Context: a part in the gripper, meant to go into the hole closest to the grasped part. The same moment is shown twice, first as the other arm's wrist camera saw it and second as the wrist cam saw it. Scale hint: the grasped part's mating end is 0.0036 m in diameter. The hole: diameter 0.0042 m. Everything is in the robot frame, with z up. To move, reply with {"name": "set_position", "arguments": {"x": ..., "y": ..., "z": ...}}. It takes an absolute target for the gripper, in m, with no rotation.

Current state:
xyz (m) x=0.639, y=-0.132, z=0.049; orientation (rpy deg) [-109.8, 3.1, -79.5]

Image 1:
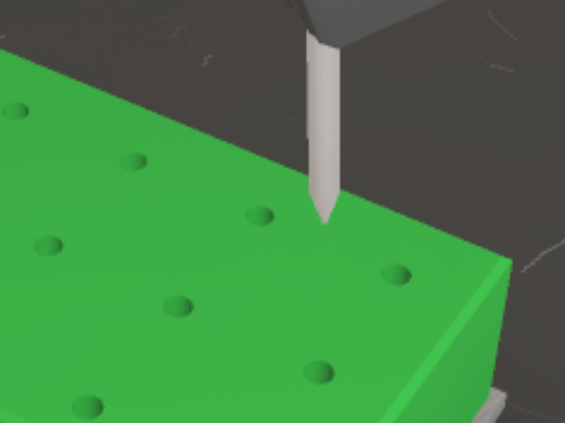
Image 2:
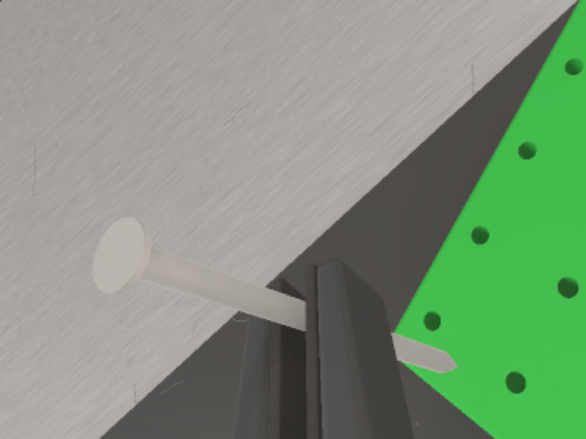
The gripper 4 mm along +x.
{"name": "set_position", "arguments": {"x": 0.643, "y": -0.132, "z": 0.049}}
